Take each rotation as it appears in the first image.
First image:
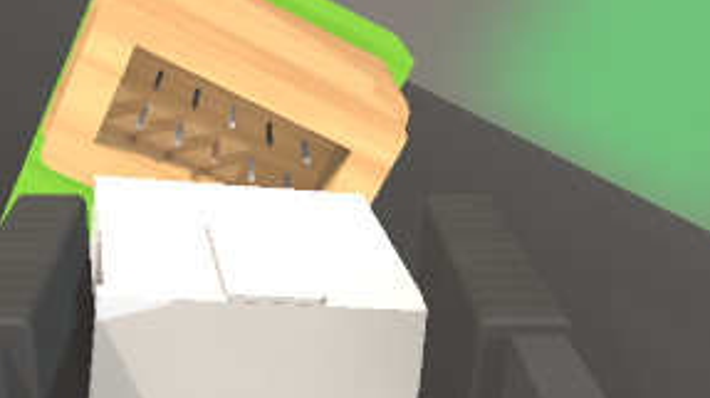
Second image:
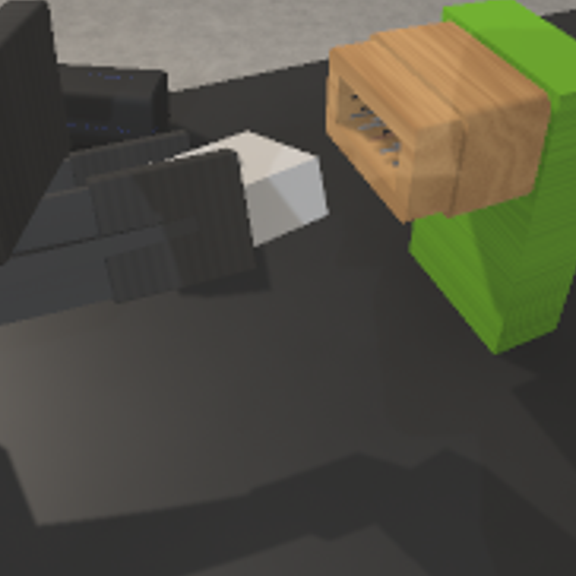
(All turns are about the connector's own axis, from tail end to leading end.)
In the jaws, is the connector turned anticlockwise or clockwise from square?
clockwise
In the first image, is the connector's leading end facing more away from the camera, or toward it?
away
